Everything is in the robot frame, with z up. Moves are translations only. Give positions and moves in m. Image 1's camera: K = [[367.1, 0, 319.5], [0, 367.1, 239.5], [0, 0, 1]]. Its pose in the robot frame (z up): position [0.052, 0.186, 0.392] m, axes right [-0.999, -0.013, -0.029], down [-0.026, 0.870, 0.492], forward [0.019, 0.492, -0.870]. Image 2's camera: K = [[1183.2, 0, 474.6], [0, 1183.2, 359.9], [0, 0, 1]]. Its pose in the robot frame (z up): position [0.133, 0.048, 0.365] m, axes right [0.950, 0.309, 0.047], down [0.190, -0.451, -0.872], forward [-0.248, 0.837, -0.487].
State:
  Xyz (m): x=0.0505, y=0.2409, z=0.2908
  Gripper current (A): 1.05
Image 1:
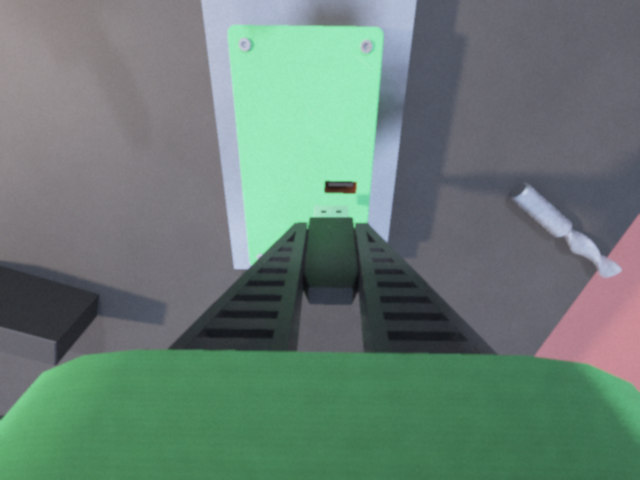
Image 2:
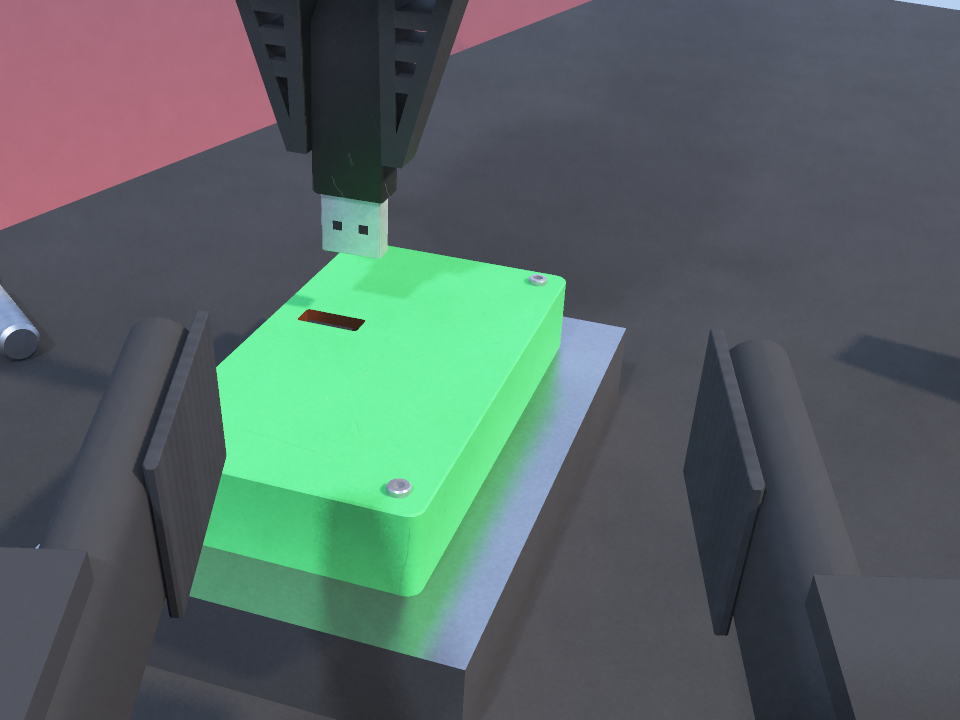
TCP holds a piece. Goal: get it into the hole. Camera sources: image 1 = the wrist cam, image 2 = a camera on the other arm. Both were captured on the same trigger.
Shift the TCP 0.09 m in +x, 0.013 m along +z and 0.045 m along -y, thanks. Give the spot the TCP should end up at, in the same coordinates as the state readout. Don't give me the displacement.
x=0.1405, y=0.1959, z=0.3038
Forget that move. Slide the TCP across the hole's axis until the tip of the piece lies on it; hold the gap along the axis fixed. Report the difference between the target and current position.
x=-0.0035, y=-0.0036, z=0.0000
